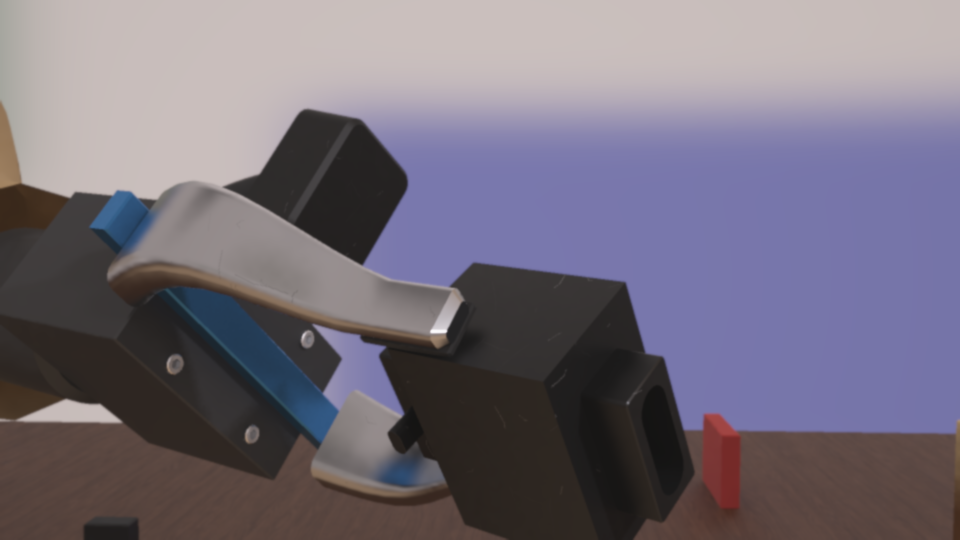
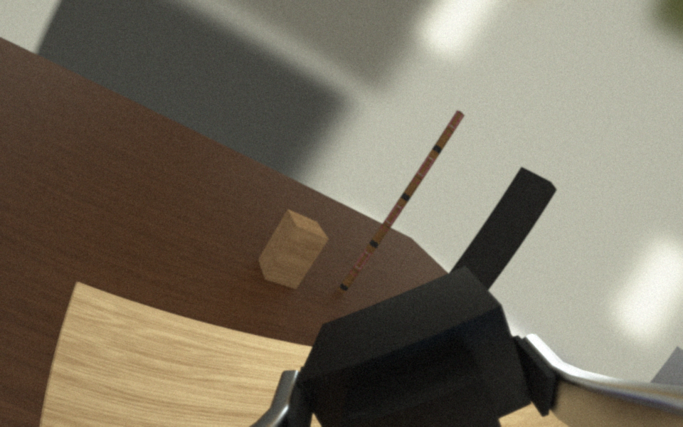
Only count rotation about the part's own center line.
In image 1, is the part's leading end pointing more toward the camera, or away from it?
Toward
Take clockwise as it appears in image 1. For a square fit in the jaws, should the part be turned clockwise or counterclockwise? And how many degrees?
Counterclockwise, 17°
